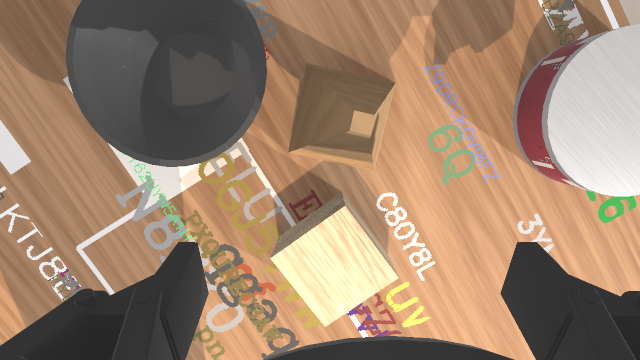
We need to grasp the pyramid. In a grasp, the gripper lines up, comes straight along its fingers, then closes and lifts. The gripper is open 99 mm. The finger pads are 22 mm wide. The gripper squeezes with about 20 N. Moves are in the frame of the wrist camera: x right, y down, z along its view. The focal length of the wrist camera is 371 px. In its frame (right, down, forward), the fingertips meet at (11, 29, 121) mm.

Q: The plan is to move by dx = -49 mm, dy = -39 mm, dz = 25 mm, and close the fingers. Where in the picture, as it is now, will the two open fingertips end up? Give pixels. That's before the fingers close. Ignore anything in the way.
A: (99, 153) and (350, 152)

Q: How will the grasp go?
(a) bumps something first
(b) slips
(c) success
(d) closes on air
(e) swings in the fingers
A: a
